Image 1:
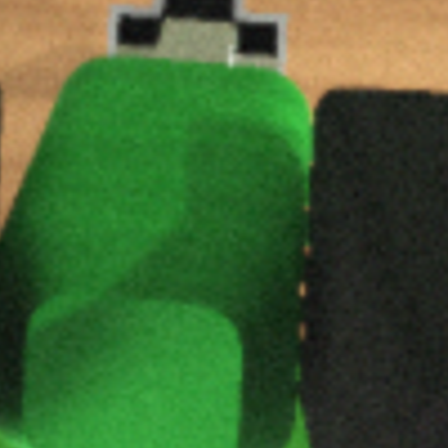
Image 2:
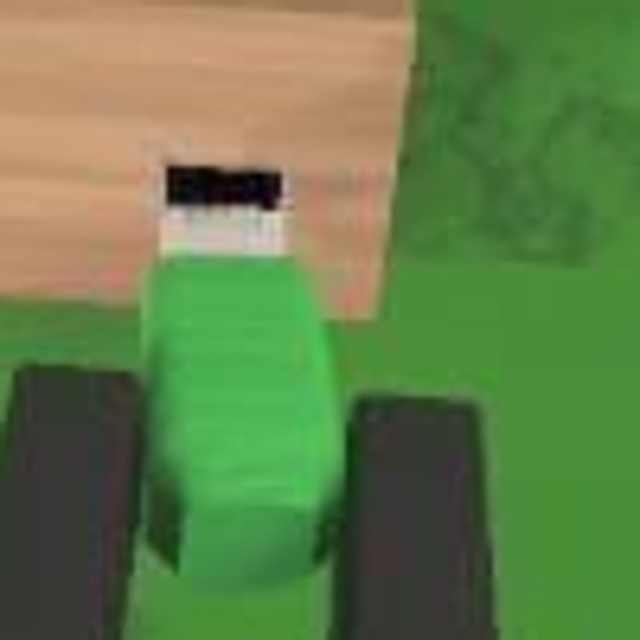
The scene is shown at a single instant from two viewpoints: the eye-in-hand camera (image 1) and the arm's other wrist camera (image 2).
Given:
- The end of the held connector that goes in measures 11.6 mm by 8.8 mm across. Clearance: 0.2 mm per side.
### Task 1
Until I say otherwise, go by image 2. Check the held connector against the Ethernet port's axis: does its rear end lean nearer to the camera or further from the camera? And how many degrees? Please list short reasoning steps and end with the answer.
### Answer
If it were straight, the held connector would be seen about 31° from end-on
It's seen about 30° from end-on
Its rear end leans 31 - 30 = 1° nearer to the camera, so its leading end points further from the camera
Answer: nearer, 1°
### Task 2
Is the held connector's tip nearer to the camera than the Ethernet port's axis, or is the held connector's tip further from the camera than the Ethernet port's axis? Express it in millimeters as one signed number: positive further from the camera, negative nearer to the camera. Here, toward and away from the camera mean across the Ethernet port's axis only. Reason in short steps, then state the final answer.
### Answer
Image 2: leading end at (220, 236), Ethernet port at (222, 197)
Image 1: leading end at (197, 95), Ethernet port at (195, 64)
Let g be the gap along the axis, d the offset away from image 2's camera, and s the offset to the right in image 2
s ≈ 0.0 mm
In image 2 it looks 3.8 mm out along the axis: 0.49 g + 0.87 d = 3.8
In image 1 it looks 2.2 mm out along the axis: 0.26 g - 0.96 d - 0.07 s = 2.2
Solving: g = 8.0 mm, d = -0.1 mm
Answer: -0.1
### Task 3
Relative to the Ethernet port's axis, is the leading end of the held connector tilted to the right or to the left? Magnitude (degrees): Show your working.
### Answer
Leading end at (220, 236)
50 mm back along its center line: (248, 546)
If it were straight, that would be at (201, 554)
The difference has a component of 46.2 px to the right
At about 12.27 px/mm, that's 46.2 / 12.27 = 3.8 mm
Its rear end leans asin(3.8 / 50) = 4° that way, so its leading end points to the left
Answer: left, 4°
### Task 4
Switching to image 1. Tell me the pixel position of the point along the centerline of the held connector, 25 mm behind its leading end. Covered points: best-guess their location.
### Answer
(170, 215)
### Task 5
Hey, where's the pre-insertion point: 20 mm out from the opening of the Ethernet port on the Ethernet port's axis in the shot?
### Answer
(198, 144)
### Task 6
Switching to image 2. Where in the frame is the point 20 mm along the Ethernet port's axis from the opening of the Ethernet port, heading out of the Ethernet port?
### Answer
(216, 301)
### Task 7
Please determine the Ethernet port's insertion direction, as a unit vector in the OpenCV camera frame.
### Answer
[0.04, -0.66, 0.75]
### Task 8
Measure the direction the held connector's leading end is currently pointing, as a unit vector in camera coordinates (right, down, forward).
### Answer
[-0.03, -0.65, 0.76]
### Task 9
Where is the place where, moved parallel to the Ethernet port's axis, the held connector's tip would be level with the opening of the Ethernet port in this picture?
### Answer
(222, 196)
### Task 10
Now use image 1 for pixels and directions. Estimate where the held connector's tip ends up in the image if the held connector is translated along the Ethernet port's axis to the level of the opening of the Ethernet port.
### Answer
(195, 66)
